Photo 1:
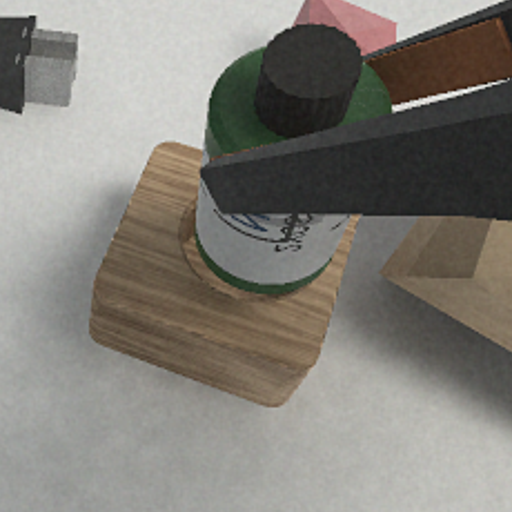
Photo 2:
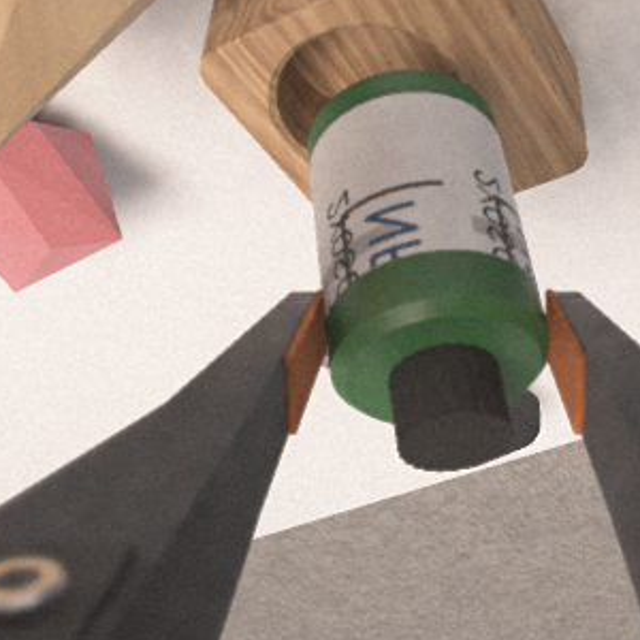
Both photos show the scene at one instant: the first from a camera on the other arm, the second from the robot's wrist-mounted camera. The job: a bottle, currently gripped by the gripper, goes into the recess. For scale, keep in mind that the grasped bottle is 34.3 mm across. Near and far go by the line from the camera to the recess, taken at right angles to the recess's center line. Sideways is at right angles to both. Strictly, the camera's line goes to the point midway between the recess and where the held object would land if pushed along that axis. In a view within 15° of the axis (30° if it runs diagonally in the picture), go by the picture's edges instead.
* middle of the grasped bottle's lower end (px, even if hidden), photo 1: x=263, y=236
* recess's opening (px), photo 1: x=251, y=238
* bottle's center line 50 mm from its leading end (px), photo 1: x=298, y=111
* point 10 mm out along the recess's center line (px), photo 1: x=260, y=217
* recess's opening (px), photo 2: x=370, y=108
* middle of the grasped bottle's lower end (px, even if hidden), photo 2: x=401, y=136
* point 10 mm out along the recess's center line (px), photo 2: x=368, y=144
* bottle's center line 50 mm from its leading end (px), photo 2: x=441, y=362
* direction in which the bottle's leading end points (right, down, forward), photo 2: [-0.14, -0.80, 0.59]
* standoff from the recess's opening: 14 mm
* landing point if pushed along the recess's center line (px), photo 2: x=402, y=85
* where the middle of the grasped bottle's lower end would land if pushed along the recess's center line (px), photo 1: x=250, y=265

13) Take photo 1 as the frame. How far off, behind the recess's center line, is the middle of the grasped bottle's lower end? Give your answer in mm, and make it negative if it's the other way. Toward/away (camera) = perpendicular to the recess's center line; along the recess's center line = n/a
-8

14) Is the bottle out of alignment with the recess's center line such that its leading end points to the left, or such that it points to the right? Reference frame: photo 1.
right

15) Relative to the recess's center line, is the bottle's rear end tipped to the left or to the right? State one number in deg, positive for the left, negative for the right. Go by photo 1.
4

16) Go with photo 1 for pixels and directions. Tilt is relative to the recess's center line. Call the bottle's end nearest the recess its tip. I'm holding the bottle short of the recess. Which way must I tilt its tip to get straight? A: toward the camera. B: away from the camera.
A

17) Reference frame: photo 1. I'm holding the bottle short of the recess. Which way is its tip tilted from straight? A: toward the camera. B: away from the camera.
B

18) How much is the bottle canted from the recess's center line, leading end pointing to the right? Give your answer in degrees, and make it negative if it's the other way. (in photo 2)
-8
